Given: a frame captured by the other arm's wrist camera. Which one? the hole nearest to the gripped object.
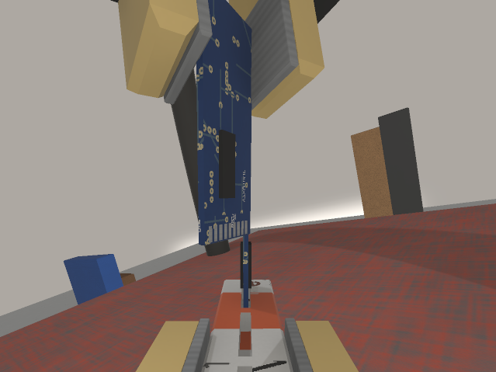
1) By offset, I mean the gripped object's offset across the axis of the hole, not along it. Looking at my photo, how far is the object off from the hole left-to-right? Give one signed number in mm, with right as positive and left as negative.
-4 mm
